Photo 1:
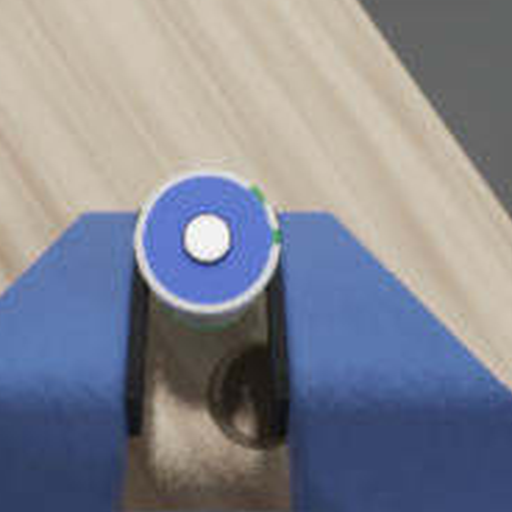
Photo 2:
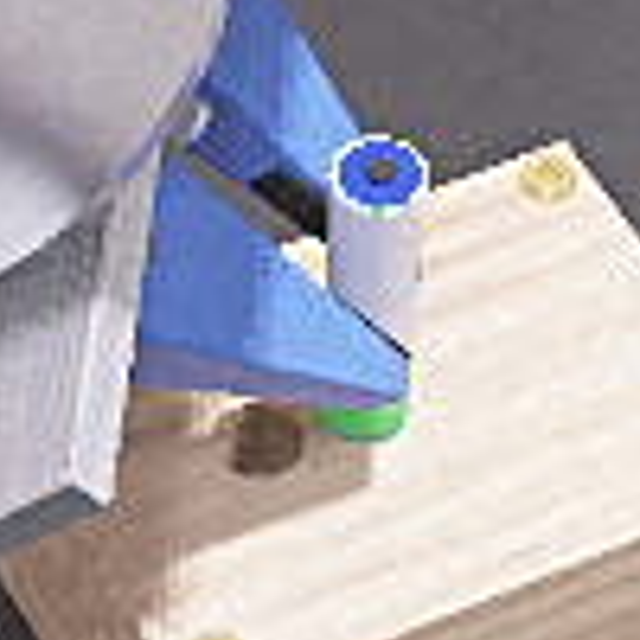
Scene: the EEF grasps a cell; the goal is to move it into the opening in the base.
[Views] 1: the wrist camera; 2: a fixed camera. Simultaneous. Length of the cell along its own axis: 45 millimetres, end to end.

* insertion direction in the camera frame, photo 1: [0.08, 0.10, 0.99]
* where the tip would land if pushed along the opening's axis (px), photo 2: (364, 414)
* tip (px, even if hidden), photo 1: (207, 280)
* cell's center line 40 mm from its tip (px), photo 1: (207, 245)
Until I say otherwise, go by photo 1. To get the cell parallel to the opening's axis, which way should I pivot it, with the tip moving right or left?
right
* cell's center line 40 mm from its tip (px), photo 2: (377, 196)
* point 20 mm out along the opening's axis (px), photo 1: (251, 399)
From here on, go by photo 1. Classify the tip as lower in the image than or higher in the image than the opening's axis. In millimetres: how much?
higher, 12.1 mm
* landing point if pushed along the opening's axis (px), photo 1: (207, 281)
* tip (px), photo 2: (364, 411)
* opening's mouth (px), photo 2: (256, 440)
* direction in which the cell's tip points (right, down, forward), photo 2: [0.00, 0.50, 0.87]
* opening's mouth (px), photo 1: (260, 395)
